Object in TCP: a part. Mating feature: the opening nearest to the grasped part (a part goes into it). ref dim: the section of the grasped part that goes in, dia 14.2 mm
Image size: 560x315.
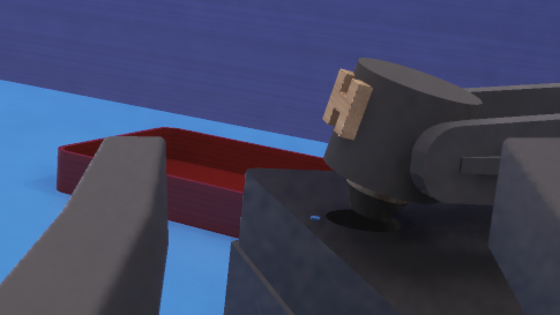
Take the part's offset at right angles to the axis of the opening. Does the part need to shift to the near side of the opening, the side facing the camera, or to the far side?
near
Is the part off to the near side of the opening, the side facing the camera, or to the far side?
far
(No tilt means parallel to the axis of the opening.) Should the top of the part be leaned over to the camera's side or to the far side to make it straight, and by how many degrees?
To the far side, 3 degrees.
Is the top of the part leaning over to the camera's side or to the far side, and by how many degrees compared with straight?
To the camera's side, 3 degrees.
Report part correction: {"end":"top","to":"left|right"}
{"end":"top","to":"left"}
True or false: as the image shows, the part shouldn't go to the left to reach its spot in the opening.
False
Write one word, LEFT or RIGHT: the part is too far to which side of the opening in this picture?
RIGHT
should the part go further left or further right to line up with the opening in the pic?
further left
